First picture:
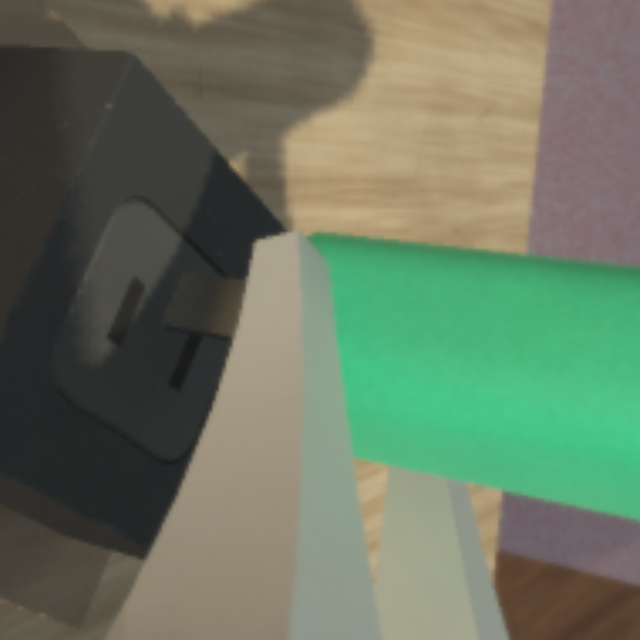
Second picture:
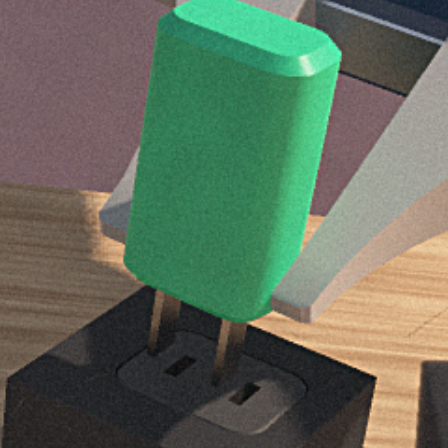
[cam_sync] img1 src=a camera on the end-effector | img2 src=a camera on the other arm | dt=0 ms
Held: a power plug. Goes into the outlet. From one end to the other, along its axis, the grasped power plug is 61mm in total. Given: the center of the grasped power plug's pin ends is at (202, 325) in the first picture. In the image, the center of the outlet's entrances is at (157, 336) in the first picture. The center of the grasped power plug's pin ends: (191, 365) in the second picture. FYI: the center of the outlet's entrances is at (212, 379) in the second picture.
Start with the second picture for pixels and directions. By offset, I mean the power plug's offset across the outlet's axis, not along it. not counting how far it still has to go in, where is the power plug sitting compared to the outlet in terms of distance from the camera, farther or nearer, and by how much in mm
nearer, 2 mm
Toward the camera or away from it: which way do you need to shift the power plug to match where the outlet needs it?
Away
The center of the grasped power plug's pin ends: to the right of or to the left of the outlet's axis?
Left
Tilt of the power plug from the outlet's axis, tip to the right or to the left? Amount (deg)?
1.8° left
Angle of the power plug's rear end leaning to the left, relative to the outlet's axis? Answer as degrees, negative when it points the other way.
-1.8
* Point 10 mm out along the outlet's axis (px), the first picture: (232, 350)
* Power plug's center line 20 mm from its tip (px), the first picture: (356, 351)
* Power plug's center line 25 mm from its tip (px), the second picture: (214, 235)
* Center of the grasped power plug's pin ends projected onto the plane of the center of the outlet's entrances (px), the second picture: (189, 381)
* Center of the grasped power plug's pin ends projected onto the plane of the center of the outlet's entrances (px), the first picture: (179, 321)
